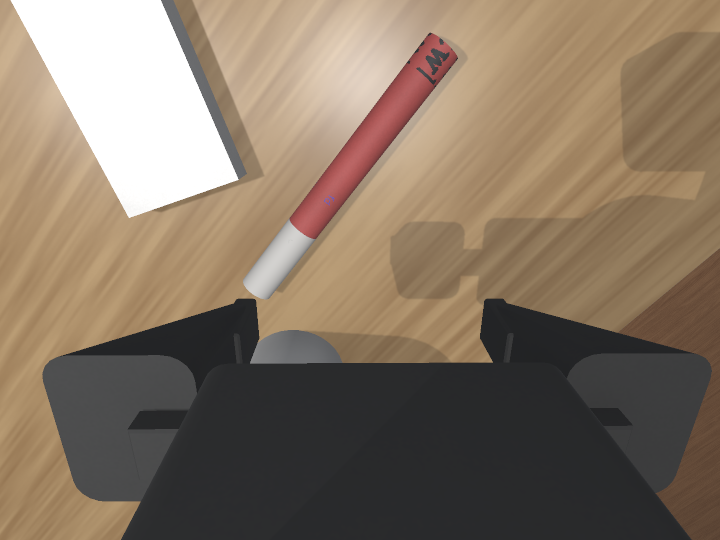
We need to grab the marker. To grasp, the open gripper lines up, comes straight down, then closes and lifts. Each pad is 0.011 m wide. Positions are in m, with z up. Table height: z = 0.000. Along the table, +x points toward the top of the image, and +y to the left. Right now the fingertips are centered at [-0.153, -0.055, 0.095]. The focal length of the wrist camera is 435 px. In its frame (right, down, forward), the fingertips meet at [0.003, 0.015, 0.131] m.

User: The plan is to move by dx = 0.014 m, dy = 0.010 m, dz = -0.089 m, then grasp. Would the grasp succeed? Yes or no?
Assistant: Yes
